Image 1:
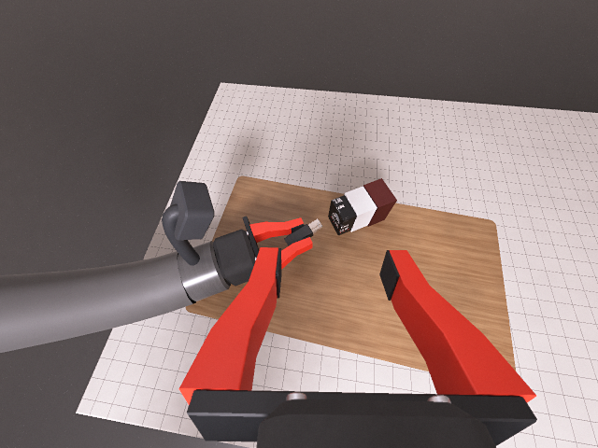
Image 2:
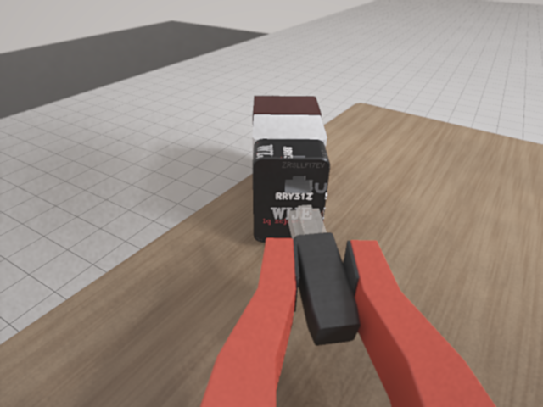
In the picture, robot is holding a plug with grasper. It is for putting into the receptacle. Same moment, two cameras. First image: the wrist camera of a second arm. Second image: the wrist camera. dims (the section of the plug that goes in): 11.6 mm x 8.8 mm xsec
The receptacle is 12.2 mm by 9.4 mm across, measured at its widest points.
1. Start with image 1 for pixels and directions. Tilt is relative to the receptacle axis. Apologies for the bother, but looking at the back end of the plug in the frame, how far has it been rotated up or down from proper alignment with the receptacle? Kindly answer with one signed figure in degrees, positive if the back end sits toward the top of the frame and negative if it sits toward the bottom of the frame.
-11°
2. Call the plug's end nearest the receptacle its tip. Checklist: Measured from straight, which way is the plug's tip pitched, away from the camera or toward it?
The tip is pitched 6° toward the camera.
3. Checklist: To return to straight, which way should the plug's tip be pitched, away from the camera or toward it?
The tip should be pitched 6° away from the camera.
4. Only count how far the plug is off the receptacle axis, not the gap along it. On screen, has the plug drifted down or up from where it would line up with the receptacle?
Up
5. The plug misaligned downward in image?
No
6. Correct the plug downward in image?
Yes
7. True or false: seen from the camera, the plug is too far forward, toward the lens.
True
